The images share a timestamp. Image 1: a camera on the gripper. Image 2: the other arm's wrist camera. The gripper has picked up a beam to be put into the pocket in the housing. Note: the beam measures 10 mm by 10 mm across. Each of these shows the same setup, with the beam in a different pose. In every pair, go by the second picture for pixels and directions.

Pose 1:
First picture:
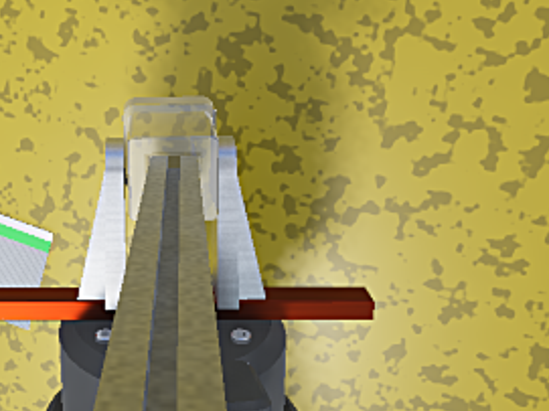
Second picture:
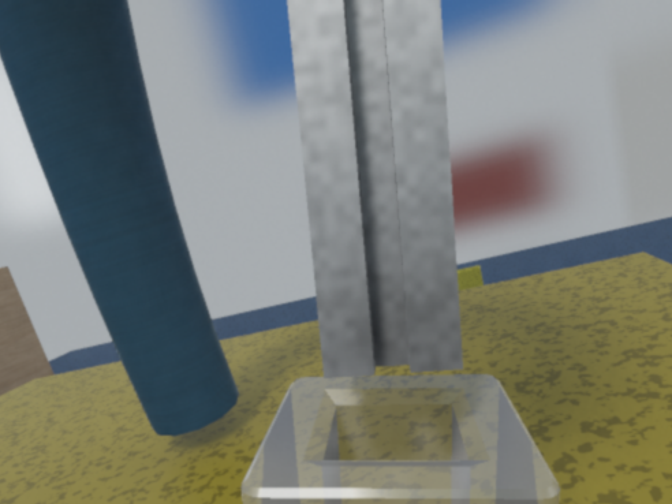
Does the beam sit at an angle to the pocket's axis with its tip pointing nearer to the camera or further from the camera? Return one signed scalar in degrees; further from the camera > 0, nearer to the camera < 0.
-8.1
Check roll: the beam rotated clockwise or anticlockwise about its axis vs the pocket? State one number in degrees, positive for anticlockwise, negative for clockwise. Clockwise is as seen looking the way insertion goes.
0.0
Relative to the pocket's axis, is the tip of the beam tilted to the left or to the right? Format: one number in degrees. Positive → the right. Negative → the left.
3.0
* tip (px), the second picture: (392, 360)
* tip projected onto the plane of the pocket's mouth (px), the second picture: (393, 408)
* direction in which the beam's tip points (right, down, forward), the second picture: [0.09, 0.99, 0.12]

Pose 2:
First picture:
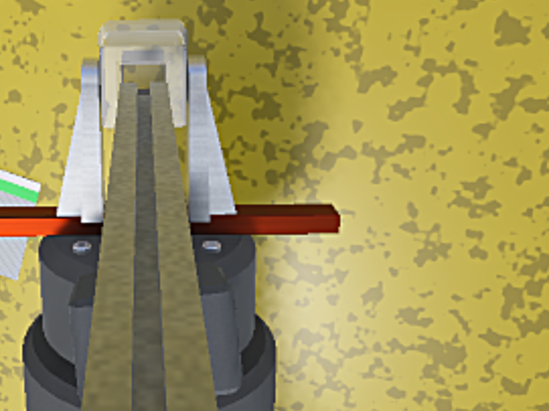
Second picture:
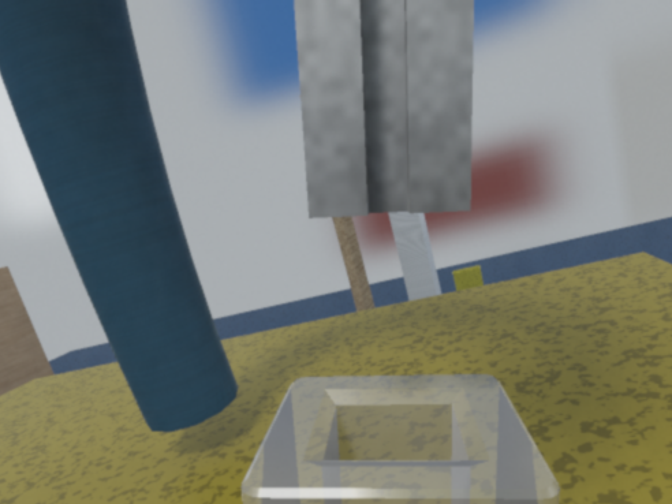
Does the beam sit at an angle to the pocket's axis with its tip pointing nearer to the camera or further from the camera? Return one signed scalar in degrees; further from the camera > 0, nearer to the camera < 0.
0.0
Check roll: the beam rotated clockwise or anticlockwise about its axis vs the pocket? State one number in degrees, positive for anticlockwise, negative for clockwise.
0.0
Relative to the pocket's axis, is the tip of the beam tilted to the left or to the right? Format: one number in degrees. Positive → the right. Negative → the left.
0.0
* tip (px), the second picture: (388, 210)
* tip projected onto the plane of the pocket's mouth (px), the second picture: (393, 419)
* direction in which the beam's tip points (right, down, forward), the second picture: [0.05, 0.96, 0.27]
